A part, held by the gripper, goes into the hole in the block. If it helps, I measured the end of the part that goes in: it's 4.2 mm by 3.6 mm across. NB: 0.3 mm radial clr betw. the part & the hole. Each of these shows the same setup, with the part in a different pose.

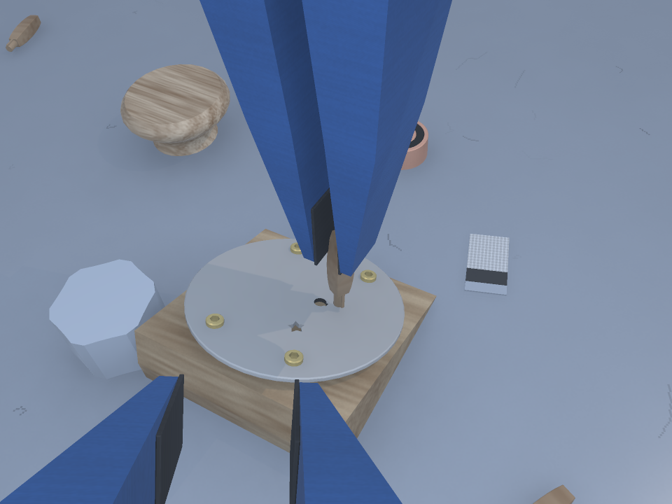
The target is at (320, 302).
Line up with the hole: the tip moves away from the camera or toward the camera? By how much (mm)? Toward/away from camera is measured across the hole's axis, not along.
Away, 2.4 mm
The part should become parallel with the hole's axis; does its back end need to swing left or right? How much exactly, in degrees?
Right, 2.9 degrees
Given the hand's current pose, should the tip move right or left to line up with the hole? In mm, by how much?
Left, 6.1 mm
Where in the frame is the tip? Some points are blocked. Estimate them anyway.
(338, 303)

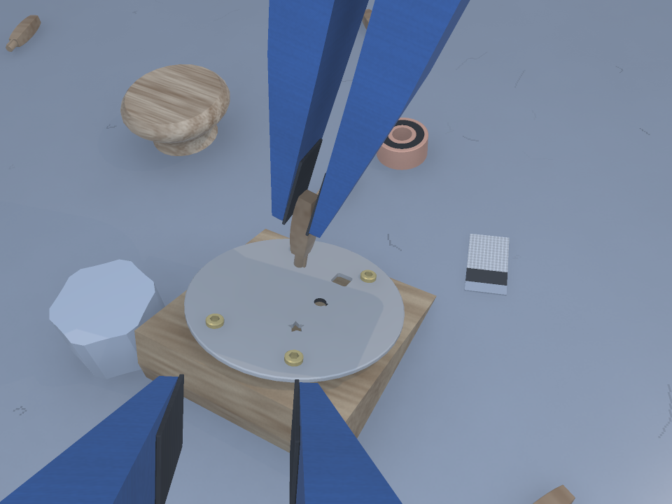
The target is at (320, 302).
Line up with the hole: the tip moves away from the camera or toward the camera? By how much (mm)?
Toward, 4.4 mm
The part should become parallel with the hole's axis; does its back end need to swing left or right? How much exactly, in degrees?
Left, 3.3 degrees
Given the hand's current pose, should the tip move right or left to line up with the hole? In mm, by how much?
Right, 7.8 mm
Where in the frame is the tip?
(299, 263)

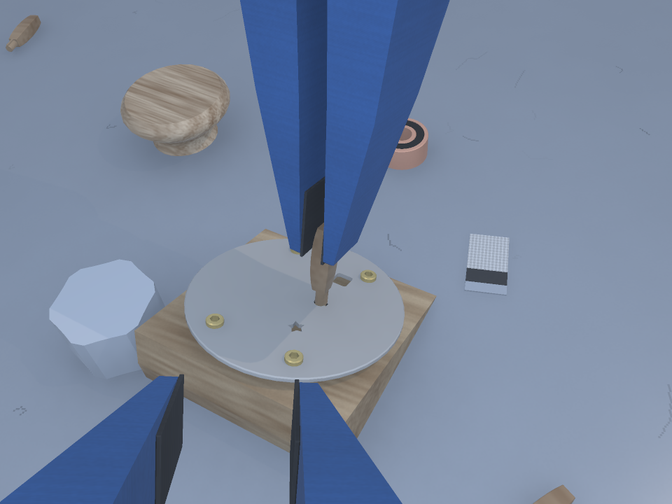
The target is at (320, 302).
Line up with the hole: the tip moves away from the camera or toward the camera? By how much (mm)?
0.0 mm
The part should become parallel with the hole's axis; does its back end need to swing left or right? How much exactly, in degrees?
0.0 degrees
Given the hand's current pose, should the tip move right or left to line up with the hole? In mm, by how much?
0.0 mm
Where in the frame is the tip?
(320, 301)

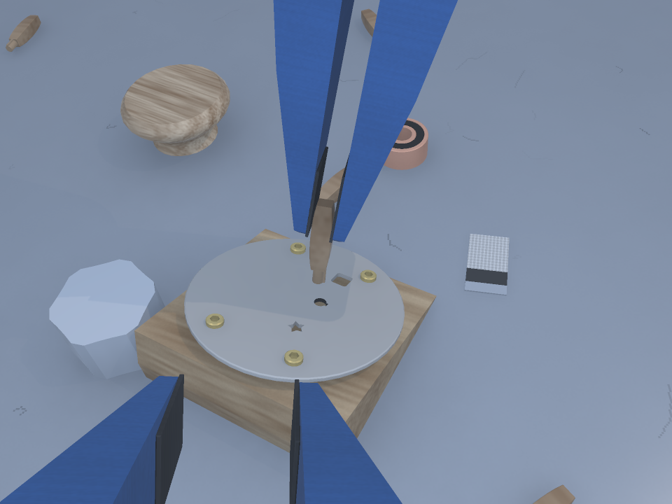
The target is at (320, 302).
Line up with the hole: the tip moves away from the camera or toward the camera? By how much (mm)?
Toward, 0.8 mm
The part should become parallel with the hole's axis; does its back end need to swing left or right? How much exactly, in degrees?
Left, 0.4 degrees
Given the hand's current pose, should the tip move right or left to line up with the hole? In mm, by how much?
Right, 1.5 mm
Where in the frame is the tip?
(317, 280)
